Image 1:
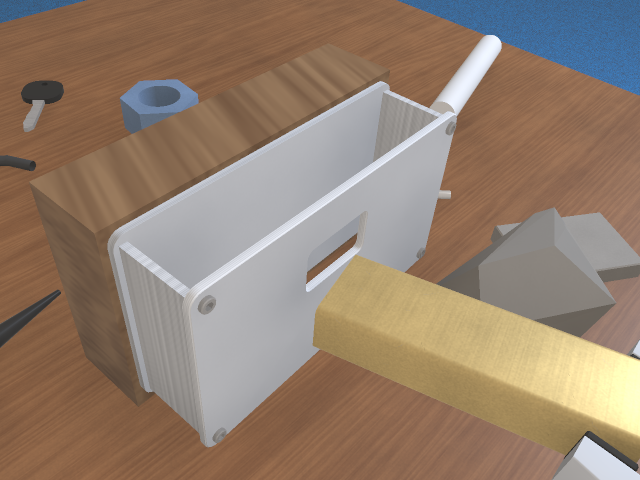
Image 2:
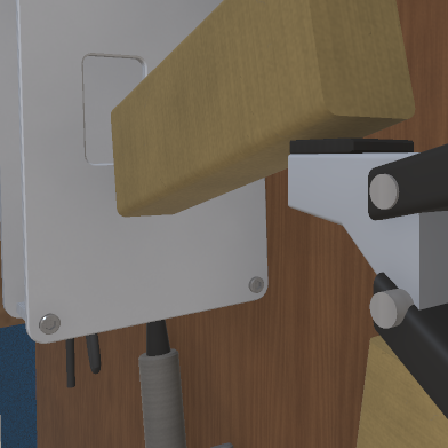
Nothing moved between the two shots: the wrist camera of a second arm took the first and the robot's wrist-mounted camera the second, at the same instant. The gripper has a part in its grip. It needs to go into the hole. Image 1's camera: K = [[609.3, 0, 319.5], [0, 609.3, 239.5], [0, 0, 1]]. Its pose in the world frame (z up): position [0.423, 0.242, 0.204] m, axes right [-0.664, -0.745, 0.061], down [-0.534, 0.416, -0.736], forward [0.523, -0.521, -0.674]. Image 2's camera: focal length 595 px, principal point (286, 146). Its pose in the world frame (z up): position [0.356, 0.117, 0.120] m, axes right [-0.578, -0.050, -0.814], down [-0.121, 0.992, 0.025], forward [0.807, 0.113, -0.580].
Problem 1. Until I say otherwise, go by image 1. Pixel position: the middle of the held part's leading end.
(335, 299)
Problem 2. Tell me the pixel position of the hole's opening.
(337, 250)
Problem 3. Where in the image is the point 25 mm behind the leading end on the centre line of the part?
(406, 327)
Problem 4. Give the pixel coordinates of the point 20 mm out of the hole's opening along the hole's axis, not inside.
(383, 279)
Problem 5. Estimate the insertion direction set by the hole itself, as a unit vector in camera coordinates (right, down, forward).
[-0.76, -0.47, 0.45]
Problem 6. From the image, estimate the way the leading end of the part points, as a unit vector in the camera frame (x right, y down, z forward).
[-0.89, -0.33, 0.31]
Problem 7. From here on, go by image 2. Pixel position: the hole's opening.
(116, 109)
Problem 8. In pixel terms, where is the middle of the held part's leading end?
(145, 161)
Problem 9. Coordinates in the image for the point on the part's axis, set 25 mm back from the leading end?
(180, 138)
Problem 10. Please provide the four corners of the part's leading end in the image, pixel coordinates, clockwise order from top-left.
(110, 107), (170, 110), (180, 214), (117, 217)
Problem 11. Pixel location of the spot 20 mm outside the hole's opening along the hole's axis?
(142, 104)
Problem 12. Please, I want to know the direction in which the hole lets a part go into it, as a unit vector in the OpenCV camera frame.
[-0.58, 0.02, 0.81]
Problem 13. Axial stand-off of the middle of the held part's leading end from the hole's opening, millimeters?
11.9 mm
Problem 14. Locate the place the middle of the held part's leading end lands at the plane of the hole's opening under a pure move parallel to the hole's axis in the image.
(130, 161)
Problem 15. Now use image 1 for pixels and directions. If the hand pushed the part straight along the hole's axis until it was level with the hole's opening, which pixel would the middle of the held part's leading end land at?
(308, 281)
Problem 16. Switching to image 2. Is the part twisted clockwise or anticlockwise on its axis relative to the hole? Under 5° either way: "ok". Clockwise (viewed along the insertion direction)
ok
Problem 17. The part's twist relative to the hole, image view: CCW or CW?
CW
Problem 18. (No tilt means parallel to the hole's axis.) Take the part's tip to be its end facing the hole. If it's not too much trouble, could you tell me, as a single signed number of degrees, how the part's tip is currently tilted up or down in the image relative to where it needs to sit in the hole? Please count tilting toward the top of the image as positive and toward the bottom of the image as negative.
-13°
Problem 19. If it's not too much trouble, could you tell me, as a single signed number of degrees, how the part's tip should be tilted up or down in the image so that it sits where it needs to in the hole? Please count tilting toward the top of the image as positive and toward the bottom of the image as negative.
+13°
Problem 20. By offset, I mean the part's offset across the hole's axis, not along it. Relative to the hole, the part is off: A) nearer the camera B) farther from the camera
B
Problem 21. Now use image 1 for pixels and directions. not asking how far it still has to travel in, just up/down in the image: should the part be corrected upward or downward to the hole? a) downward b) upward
b
